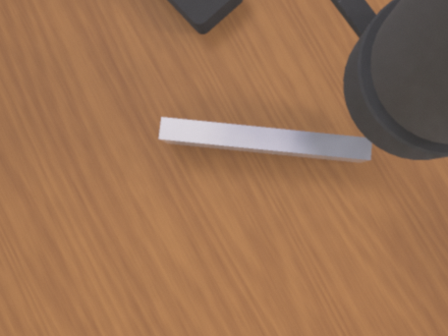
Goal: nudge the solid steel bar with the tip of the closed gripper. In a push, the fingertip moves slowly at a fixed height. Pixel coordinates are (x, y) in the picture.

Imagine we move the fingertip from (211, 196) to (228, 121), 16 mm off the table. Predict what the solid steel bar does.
It slides, and turns clockwise by about 20° (seen from above).
